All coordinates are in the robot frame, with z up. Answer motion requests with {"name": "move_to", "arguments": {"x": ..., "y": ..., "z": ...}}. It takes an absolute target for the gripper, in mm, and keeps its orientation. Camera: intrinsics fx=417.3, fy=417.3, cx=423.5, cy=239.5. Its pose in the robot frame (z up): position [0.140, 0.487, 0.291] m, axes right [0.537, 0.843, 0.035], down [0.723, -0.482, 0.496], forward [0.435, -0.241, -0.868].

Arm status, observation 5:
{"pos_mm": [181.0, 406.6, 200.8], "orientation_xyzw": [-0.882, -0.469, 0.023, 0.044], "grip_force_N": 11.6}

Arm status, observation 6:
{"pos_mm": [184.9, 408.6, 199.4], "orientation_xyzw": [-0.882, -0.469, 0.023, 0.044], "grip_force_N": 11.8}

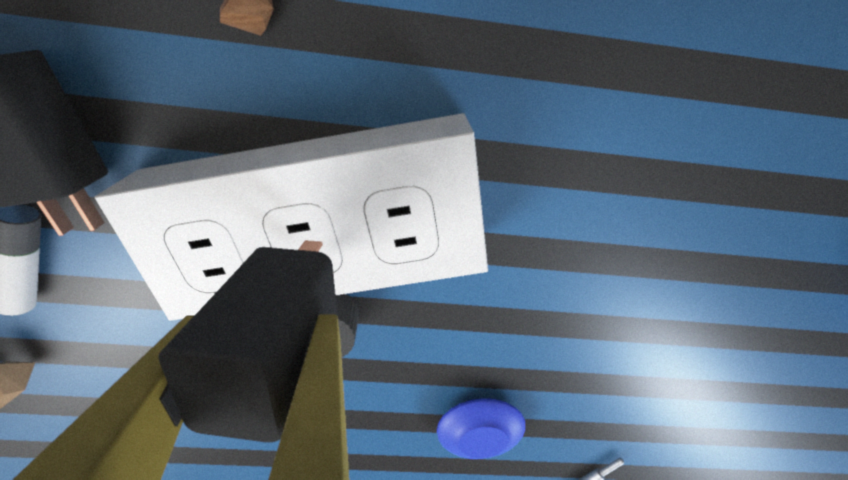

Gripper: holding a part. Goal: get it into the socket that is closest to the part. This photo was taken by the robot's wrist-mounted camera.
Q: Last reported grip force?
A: 11.8 N

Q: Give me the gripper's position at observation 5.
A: [181.0, 406.6, 200.8]

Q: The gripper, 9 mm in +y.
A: {"name": "move_to", "arguments": {"x": 184.9, "y": 417.6, "z": 199.4}}
